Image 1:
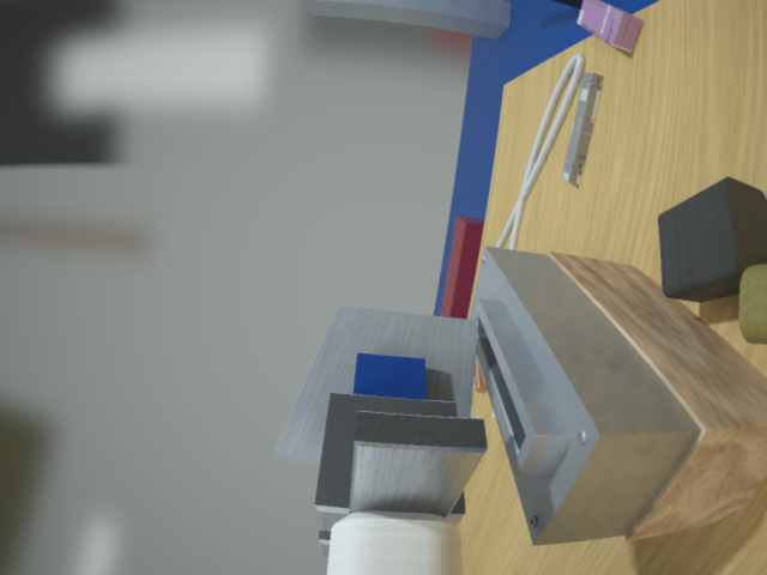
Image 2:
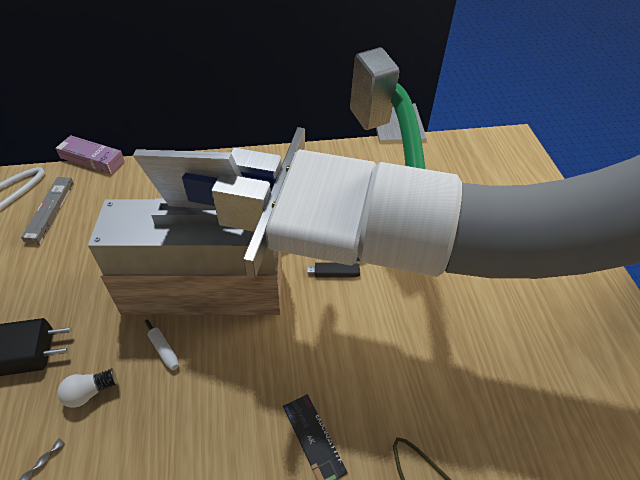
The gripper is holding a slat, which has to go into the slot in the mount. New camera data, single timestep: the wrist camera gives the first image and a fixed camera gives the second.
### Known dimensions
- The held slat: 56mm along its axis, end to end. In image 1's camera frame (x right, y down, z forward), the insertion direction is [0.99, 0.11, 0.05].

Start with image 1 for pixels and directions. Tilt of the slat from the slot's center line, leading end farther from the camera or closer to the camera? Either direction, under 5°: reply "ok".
Closer
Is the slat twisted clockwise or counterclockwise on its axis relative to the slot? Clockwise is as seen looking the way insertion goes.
Clockwise
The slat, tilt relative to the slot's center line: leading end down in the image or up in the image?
Down
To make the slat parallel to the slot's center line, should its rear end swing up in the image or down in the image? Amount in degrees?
2° down
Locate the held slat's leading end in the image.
[472, 395]
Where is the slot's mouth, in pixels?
[494, 371]
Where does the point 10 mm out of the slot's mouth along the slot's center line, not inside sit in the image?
[466, 369]
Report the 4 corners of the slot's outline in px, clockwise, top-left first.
[477, 314], [524, 436], [517, 452], [474, 328]
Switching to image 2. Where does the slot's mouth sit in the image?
[206, 206]
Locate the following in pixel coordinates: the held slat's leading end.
[211, 206]
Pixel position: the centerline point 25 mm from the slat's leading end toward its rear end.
[198, 184]
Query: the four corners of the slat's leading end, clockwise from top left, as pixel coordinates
[171, 200], [256, 205], [254, 212], [168, 206]
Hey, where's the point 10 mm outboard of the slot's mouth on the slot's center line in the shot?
[204, 197]
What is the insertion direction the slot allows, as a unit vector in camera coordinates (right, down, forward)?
[-0.01, 0.65, 0.76]
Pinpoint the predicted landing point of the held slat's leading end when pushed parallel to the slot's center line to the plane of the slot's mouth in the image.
[213, 213]
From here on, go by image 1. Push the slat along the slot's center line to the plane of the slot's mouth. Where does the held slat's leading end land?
[493, 396]
